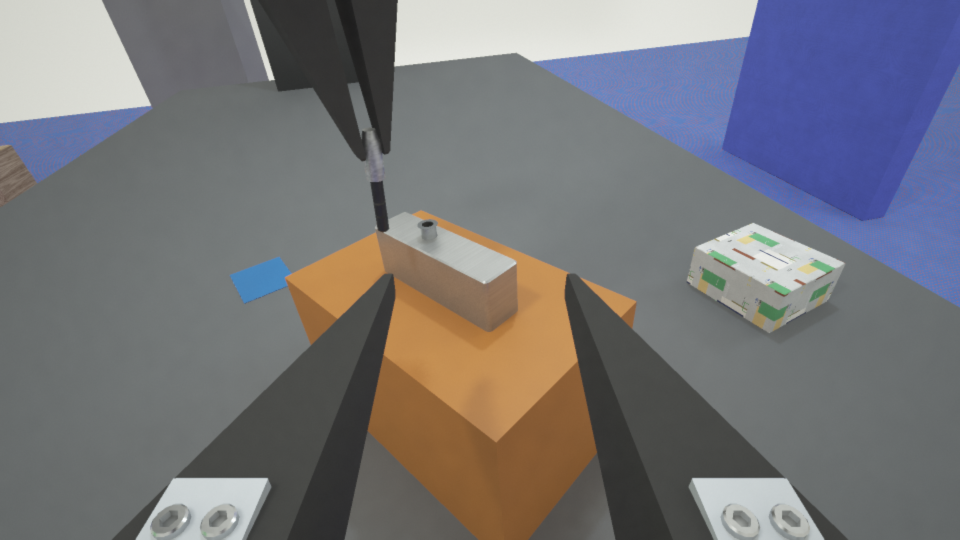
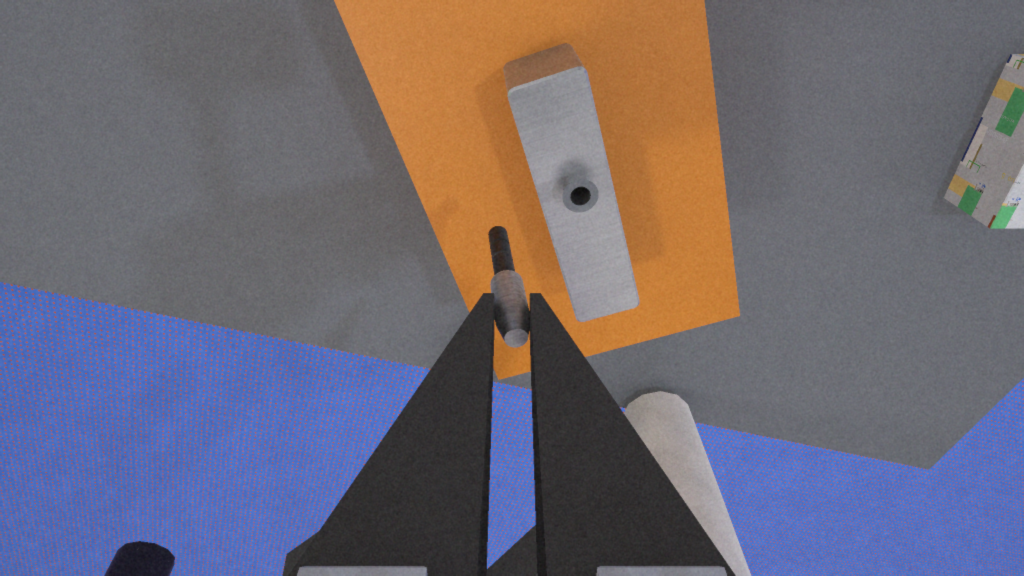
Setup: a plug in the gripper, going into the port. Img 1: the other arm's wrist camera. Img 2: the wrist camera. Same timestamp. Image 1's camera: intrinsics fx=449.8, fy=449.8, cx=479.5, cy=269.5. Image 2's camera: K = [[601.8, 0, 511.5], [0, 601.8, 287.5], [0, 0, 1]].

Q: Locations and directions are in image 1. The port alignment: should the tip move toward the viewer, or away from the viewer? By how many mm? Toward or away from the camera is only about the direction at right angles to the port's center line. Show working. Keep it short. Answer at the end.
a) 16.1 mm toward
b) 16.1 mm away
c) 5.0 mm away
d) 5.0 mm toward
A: Image 1: tip at (383, 230), port at (427, 224)
Image 2: tip at (497, 232), port at (580, 196)
Let g be the gap along the axis, d the offset away from image 1's camera, and s the offset to the right in image 1
s ≈ -24.9 mm
In image 1 it looks 0.1 mm out along the axis: 0.88 g + 0.47 d + 0.02 s = 0.1
In image 2 it looks 2.2 mm out along the axis: 0.45 g - 0.71 d + 0.54 s = 2.2
Solving: g = 9.3 mm, d = -16.1 mm
=> b
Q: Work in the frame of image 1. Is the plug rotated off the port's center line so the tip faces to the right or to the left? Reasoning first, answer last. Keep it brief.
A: Tip at (383, 230)
50 mm back along its center line: (370, 139)
If it were straight, that would be at (363, 140)
The difference has a component of 6.3 px to the right
At about 2.11 px/mm, that's 6.3 / 2.11 = 3.0 mm
Its back end leans asin(3.0 / 50) = 3° that way, so its tip points to the left
=> left
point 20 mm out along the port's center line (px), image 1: (422, 193)
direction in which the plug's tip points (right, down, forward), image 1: [0.01, 0.83, 0.56]
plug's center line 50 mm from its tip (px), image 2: (514, 326)
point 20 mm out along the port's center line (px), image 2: (589, 223)
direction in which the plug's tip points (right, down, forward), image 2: [-0.11, -0.57, 0.81]
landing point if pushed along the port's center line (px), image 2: (496, 219)
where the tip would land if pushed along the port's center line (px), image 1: (386, 244)
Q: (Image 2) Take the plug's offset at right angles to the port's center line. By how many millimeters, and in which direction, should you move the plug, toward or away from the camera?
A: 2.4 mm toward the camera
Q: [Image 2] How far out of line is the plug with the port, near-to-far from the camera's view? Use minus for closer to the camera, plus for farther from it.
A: +2.4 mm
